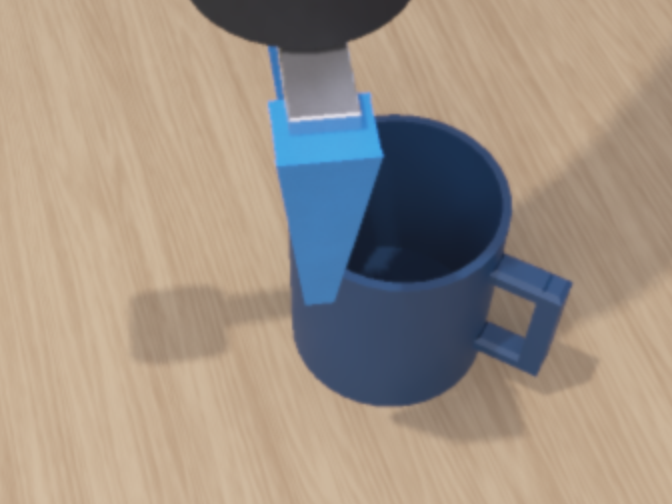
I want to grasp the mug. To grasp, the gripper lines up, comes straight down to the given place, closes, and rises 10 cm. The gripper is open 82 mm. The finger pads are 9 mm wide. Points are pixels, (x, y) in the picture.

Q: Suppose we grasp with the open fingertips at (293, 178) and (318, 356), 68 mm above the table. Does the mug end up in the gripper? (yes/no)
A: no
